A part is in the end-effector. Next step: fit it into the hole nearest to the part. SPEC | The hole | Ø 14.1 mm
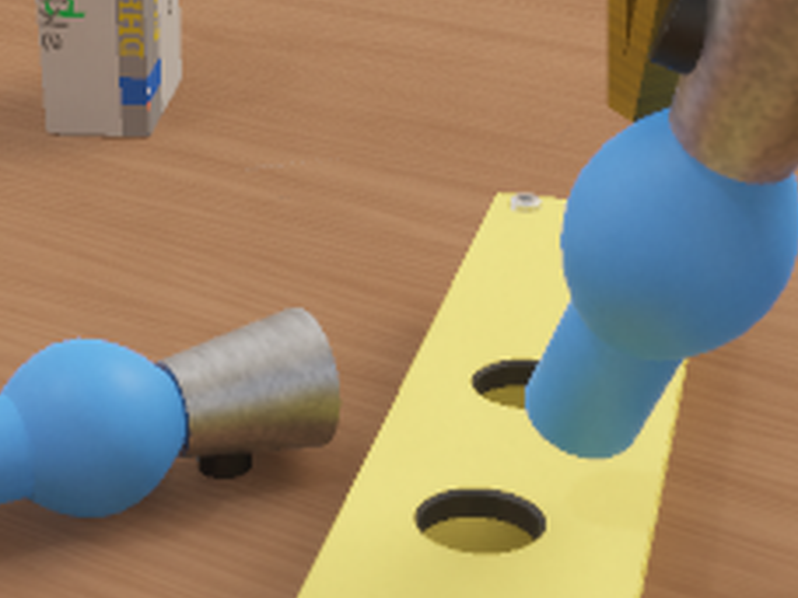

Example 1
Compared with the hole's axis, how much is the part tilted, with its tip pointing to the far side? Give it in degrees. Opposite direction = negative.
17
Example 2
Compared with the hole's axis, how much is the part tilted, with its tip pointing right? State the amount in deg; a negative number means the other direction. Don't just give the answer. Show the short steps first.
Tip at (579, 416)
30 mm back along its center line: (695, 205)
If it were straight, that would be at (612, 148)
The difference has a component of 85.9 px right
At about 10.08 px/mm, that's 85.9 / 10.08 = 8.5 mm
Its upper end leans asin(8.5 / 30) = 16° that way, so its tip points left
Final answer: -16
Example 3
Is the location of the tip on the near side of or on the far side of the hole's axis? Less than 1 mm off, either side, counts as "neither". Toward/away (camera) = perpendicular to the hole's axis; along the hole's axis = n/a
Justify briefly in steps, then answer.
Tip at (579, 416), hole at (480, 519)
Gap along the axis ≈ 11.0 mm
Pushed straight in, it lands at (568, 501)
Its miss has a component of 26.0 px to the far side
Scale that way ≈ 4.23 px/mm
Offset = 26.0 / 4.23 = 6.1 mm
Final answer: far side
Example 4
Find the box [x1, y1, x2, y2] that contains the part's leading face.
[525, 374, 632, 459]
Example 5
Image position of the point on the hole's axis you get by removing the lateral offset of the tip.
(487, 434)
